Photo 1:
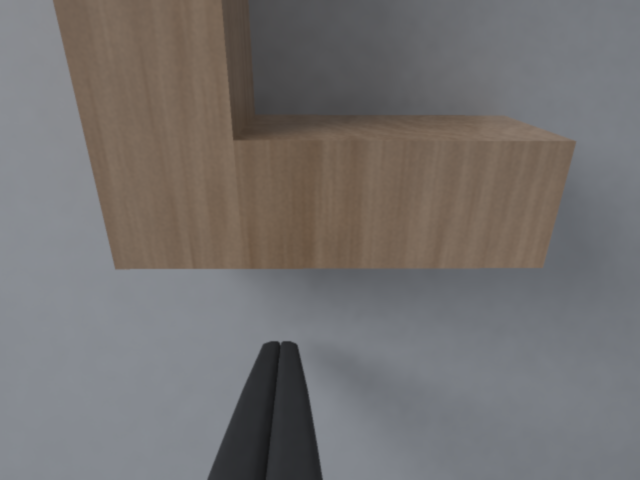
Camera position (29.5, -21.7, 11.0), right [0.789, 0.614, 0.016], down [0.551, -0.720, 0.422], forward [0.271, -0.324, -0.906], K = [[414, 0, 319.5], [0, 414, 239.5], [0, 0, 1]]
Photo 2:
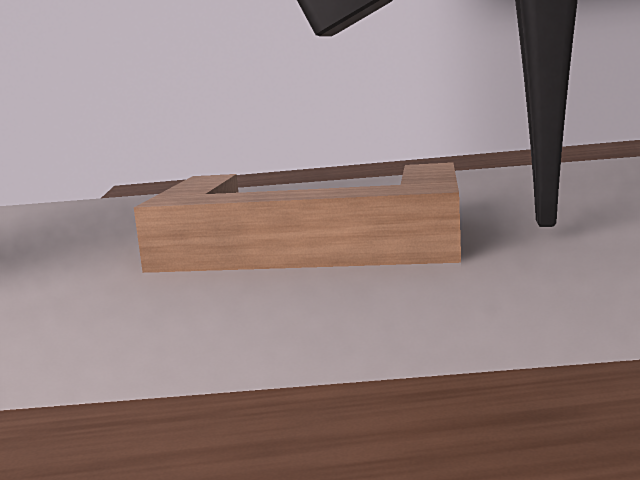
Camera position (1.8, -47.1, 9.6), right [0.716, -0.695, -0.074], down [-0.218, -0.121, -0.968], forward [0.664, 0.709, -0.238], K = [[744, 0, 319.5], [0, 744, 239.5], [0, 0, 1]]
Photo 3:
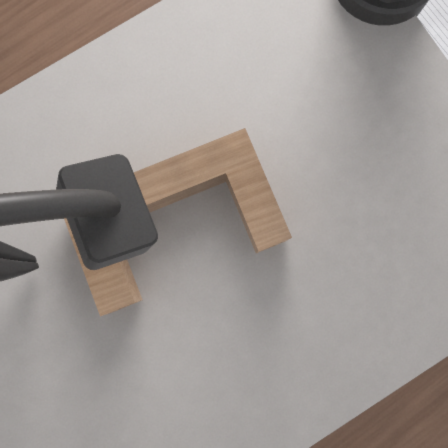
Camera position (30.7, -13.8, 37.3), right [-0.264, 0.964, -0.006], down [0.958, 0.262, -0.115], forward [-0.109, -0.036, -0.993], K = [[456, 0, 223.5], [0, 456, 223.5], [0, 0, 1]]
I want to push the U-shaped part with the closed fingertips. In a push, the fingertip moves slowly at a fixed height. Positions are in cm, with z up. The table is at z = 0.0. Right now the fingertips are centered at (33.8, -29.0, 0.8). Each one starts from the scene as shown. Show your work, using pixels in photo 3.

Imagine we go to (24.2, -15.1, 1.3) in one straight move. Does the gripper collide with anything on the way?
Path of the gripper's tip: (33, 263) to (233, 192)
Height above the table: 0.8 cm to 1.3 cm
After 3.7 cm, a finger hits the U-shaped part at (70, 235).
Answer: Yes

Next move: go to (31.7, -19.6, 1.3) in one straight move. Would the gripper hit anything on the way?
Path of the gripper's tip: (33, 263) to (152, 269)
Height above the table: 0.8 cm to 1.3 cm
After 4.1 cm, a finger hits the U-shaped part at (79, 259).
Answer: Yes

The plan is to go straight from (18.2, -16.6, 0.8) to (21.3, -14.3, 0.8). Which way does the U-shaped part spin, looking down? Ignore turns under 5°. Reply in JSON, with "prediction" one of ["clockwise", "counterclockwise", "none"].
Center of mass: (171, 209)
Path: (234, 120) to (252, 162)
Looking along the push, its line passes 7.5 cm left of the center of mass.
Pushing on the left turns it clockwise.
Answer: {"prediction": "clockwise"}

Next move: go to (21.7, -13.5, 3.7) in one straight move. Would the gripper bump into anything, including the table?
Path of the gripper's tip: (33, 263) to (263, 161)
Height above the table: 0.8 cm to 3.7 cm
After 3.7 cm, a finger hits the U-shaped part at (70, 235).
Answer: Yes.

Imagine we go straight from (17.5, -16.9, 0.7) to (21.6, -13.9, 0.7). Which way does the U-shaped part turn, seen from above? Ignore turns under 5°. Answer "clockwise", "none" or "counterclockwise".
Center of mass: (171, 209)
Path: (232, 111) to (255, 167)
Looking along the push, its line passes 7.6 cm left of the center of mass.
Pushing on the left turns it clockwise.
Answer: clockwise

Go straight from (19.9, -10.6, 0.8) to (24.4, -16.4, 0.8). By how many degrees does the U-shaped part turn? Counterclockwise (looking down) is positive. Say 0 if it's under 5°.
Center of mass: (171, 209)
Path: (299, 158) to (216, 192)
Looking along the push, its line passes 0.1 cm right of the center of mass.
That leaves almost no lever to turn it.
Answer: 0
